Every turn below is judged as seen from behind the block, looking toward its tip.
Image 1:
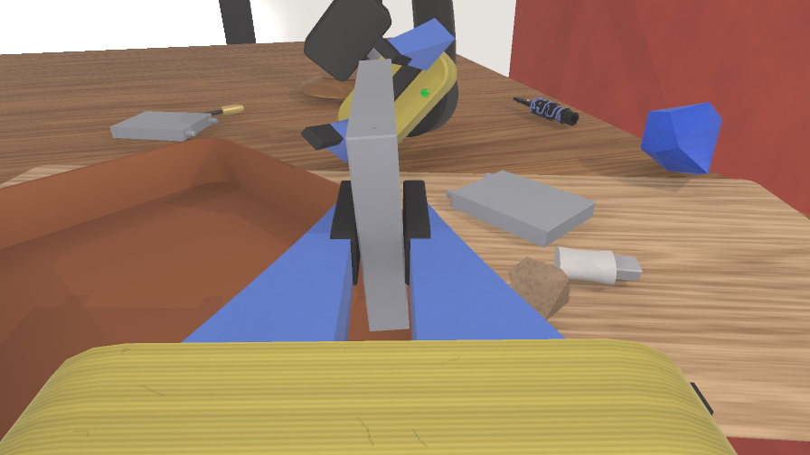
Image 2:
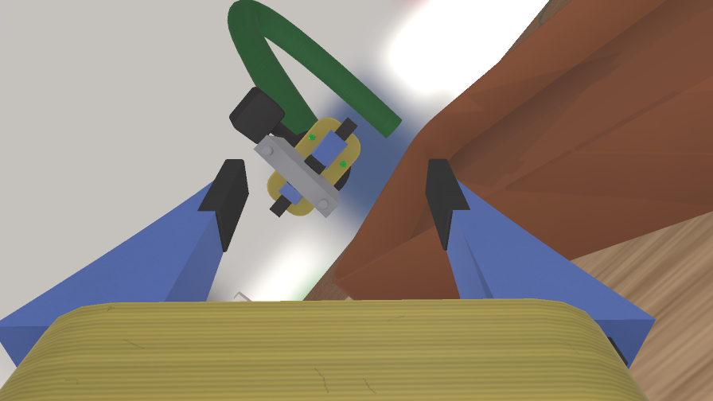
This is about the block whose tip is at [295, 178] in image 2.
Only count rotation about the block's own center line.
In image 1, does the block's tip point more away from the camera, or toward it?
Away

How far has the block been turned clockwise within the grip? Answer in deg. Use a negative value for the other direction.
-4
